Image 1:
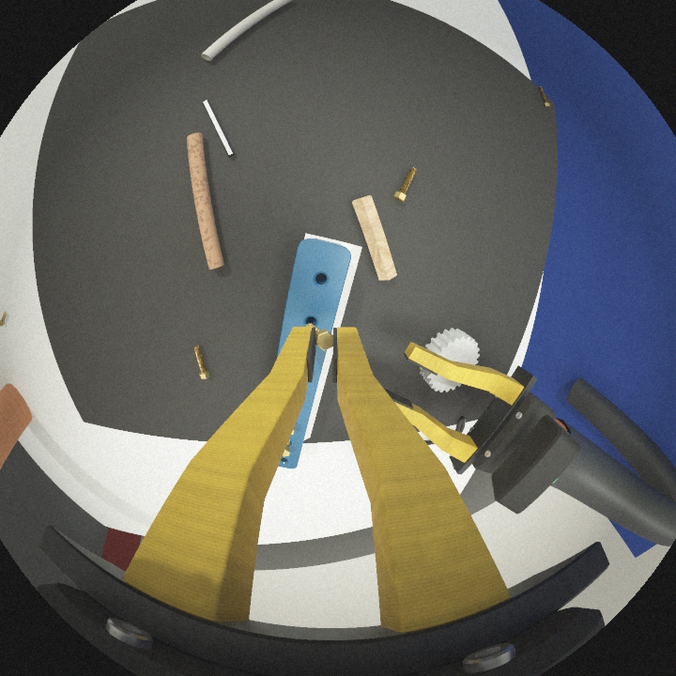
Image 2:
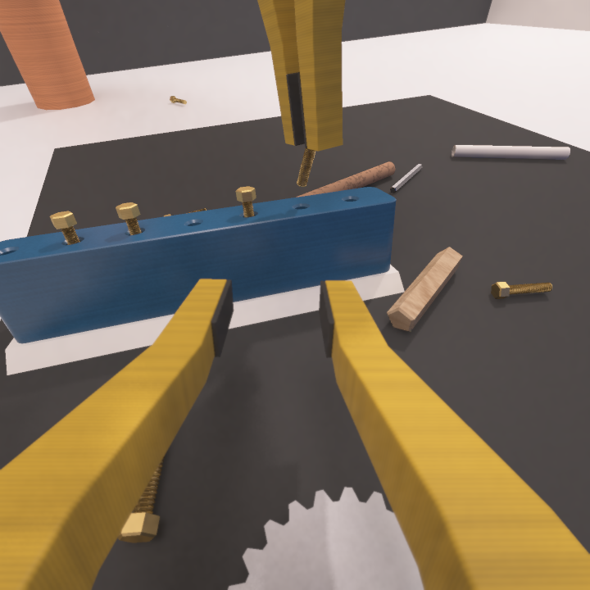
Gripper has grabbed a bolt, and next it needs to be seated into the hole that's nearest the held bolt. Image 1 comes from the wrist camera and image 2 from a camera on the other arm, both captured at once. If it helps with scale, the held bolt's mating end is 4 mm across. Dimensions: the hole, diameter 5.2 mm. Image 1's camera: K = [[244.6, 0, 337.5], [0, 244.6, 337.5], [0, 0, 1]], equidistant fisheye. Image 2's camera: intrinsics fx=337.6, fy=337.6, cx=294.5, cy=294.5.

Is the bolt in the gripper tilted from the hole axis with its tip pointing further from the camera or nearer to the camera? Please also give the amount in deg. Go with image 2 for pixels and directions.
Further, 14°
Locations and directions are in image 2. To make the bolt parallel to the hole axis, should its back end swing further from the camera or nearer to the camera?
Further
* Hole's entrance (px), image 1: (310, 322)
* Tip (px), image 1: (309, 327)
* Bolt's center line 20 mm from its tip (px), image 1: (323, 339)
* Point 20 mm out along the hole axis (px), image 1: (306, 340)
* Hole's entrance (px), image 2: (301, 206)
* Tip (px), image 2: (301, 184)
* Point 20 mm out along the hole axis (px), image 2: (297, 152)
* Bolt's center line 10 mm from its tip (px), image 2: (308, 159)
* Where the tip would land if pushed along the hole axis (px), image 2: (302, 206)
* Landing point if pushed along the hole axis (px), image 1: (311, 321)
